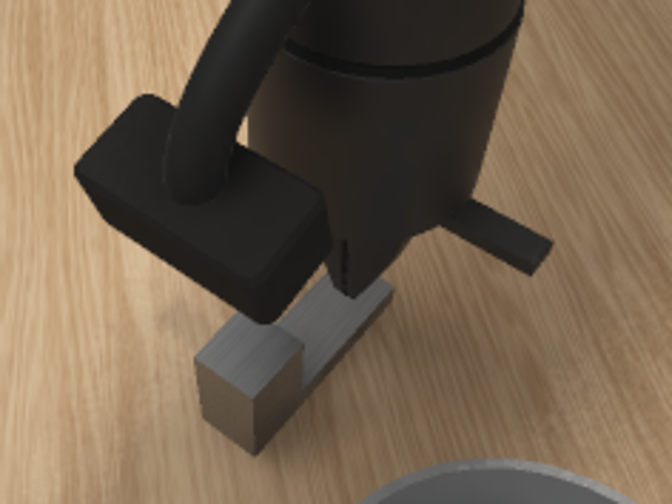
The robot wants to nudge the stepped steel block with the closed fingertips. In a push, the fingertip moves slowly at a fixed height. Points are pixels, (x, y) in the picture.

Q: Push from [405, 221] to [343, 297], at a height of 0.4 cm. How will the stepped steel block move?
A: It slides along with almost no turn.
